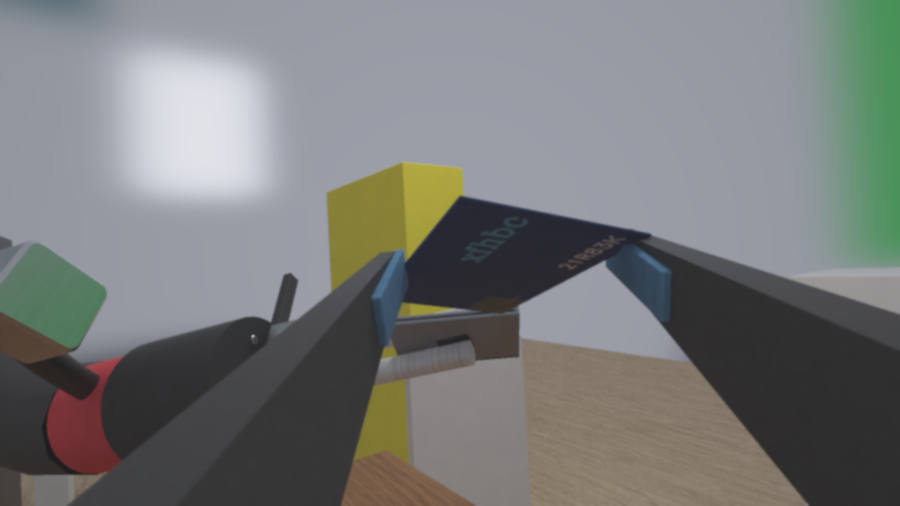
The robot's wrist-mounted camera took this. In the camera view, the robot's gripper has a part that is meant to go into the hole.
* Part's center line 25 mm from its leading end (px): x=466, y=288
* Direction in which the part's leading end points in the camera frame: [-0.36, 0.35, 0.87]
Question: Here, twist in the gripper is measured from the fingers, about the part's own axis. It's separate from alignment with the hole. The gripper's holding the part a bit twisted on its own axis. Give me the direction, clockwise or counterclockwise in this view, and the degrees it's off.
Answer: Clockwise, 4.9°
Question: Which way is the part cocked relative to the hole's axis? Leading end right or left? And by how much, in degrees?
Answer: 22.9 deg left
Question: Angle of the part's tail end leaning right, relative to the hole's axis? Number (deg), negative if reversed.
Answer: 22.9
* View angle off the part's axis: 25.0 deg
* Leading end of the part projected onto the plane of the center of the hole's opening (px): x=445, y=323
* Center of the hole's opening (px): x=452, y=315
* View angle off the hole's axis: 34.3 deg
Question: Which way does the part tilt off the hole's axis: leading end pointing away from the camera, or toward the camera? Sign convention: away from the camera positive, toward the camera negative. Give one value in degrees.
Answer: 24.3
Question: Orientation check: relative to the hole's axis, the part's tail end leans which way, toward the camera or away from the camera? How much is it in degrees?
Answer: 24.3 deg toward
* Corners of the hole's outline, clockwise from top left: x=392, y=319, x=512, y=309, x=513, y=311, x=392, y=322
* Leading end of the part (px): x=442, y=306
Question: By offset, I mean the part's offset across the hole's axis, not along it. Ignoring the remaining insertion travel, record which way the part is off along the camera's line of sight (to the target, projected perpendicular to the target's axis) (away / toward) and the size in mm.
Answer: Toward, 3.5 mm
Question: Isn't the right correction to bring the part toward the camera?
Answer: No
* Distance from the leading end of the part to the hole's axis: 4.8 mm
